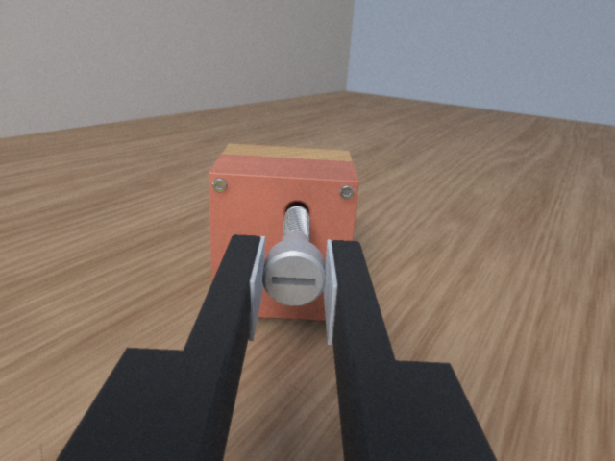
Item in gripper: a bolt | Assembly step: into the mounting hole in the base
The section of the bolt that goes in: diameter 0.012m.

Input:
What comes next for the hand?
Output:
It's lined up and straight, so push it straight in.
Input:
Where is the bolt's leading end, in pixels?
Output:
(297, 217)
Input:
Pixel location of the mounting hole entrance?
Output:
(297, 214)
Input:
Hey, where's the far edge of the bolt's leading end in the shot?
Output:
(296, 228)
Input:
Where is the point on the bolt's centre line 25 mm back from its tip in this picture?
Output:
(296, 239)
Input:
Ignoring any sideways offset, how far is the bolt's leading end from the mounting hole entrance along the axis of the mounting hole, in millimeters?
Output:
4.2 mm
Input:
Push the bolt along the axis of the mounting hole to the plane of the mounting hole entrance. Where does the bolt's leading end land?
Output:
(297, 214)
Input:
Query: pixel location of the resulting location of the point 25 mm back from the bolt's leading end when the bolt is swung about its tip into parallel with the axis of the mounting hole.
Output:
(295, 239)
